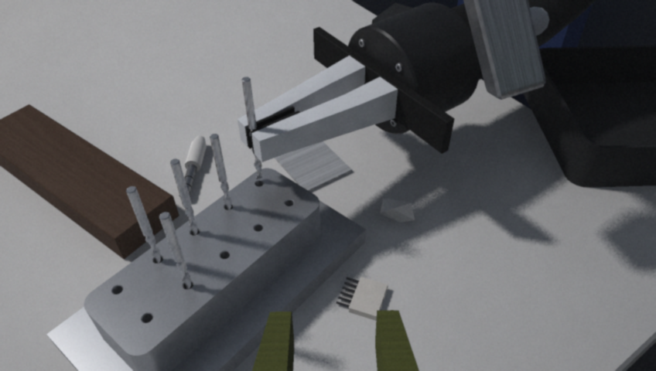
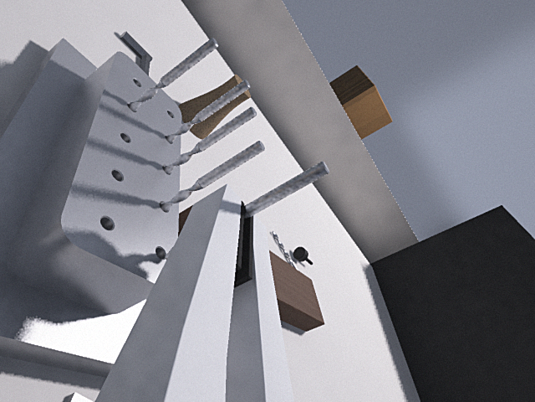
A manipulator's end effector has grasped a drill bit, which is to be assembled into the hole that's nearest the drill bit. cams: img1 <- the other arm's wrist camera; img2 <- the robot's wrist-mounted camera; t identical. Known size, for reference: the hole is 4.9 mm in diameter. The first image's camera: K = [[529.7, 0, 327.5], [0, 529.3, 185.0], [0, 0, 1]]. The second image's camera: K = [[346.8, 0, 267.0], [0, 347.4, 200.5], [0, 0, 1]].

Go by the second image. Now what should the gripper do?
Shift the drill bit 2.4 mm up in the image. Then push it straight in.
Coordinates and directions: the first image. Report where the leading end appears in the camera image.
(259, 177)
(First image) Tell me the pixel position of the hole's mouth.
(259, 183)
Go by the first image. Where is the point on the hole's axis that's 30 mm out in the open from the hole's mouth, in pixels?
(254, 144)
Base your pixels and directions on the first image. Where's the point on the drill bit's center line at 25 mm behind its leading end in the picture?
(255, 145)
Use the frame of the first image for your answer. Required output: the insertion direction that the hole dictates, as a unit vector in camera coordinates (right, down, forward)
[0.01, 0.71, 0.71]
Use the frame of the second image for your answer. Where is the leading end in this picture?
(168, 256)
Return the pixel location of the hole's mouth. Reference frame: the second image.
(161, 252)
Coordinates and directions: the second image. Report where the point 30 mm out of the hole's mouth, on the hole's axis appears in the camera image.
(222, 217)
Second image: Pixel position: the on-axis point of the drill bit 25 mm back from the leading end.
(219, 227)
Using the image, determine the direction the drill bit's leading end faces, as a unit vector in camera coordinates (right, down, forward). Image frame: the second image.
[-0.83, 0.47, 0.31]
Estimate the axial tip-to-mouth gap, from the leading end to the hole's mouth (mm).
2.3
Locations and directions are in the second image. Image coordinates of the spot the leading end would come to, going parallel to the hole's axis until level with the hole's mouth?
(163, 258)
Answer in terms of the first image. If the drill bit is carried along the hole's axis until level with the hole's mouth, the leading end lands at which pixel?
(259, 180)
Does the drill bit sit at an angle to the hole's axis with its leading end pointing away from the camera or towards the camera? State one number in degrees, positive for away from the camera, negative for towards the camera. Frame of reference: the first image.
0.0
